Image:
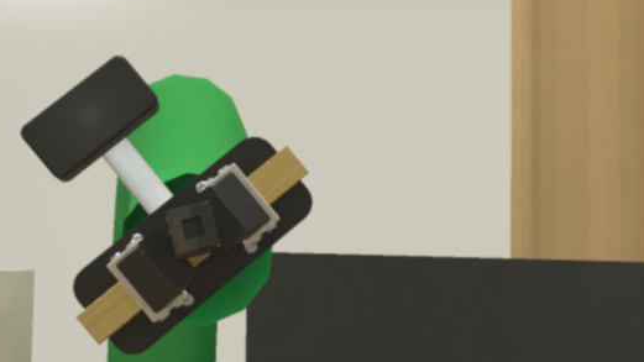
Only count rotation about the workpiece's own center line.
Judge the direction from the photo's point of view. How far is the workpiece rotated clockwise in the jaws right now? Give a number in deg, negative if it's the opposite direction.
26
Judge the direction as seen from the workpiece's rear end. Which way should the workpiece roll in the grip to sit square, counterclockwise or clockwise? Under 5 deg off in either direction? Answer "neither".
Clockwise
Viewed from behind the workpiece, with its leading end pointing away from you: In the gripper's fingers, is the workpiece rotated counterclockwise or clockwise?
Counterclockwise
